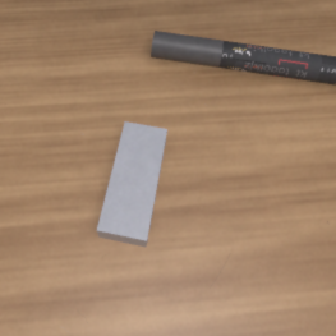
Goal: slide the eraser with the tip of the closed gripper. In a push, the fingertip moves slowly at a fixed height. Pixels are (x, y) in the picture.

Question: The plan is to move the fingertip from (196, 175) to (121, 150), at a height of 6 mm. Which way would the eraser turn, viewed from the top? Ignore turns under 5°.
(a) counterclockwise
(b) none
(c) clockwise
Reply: a
